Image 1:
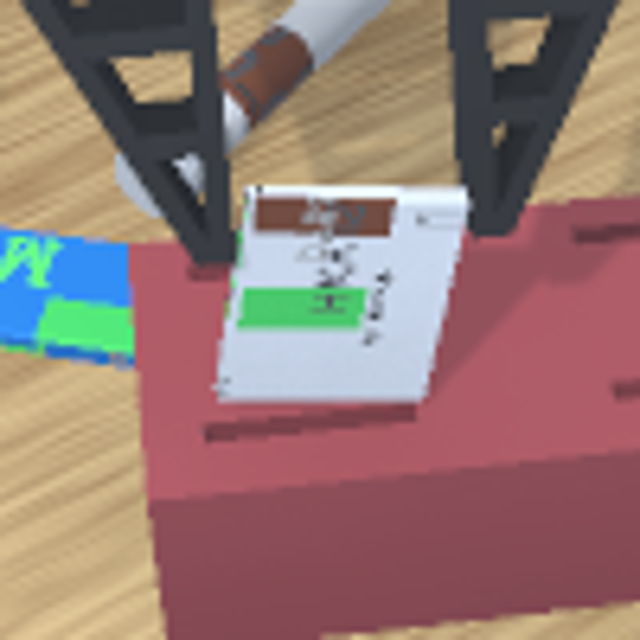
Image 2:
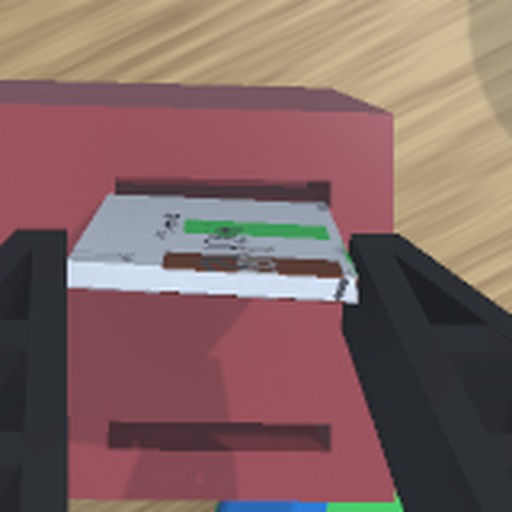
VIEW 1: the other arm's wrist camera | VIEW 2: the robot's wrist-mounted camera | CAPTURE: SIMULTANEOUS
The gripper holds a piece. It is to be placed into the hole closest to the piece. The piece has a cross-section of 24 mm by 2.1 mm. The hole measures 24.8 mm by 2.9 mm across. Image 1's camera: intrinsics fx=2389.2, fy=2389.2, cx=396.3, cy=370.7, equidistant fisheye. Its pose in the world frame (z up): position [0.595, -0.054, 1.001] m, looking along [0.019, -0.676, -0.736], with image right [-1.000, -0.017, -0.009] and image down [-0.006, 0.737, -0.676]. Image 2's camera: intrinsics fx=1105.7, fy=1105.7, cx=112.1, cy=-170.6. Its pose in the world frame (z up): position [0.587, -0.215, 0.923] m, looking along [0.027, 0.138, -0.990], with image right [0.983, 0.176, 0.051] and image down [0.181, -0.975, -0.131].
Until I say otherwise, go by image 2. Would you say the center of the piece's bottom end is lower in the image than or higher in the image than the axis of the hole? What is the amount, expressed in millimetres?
Lower, 1.1 mm

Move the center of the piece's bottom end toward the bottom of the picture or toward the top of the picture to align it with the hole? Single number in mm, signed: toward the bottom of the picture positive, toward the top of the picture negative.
-1.1

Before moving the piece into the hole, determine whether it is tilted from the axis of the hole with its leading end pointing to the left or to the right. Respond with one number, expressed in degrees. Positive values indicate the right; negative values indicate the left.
9

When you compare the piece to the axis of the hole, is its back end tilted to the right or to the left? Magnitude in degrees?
Left, 9 degrees

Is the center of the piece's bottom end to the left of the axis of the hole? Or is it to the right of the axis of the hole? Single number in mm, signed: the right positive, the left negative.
-1.4

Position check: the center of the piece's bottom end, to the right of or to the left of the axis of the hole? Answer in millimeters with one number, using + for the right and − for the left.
-1.4

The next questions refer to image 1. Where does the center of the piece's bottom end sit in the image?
(319, 394)

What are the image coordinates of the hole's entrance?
(309, 422)

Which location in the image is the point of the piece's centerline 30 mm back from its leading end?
(355, 205)

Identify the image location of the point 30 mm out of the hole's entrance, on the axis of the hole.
(299, 237)

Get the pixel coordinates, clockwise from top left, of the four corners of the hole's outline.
(202, 424), (414, 402), (418, 421), (204, 443)

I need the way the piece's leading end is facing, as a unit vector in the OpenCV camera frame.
[-0.15, 0.68, 0.72]

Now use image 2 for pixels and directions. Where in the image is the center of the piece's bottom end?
(216, 208)

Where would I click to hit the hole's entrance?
(223, 192)

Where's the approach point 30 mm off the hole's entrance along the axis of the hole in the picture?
(275, 259)

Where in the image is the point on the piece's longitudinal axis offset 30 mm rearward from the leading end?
(210, 276)

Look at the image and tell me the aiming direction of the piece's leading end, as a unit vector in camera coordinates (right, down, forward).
[0.11, 0.15, 0.98]

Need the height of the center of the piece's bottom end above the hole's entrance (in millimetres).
3.5 mm

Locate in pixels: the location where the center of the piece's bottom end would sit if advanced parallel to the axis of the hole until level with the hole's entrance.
(211, 202)

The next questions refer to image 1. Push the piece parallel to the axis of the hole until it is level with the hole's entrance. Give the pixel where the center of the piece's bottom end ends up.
(320, 414)
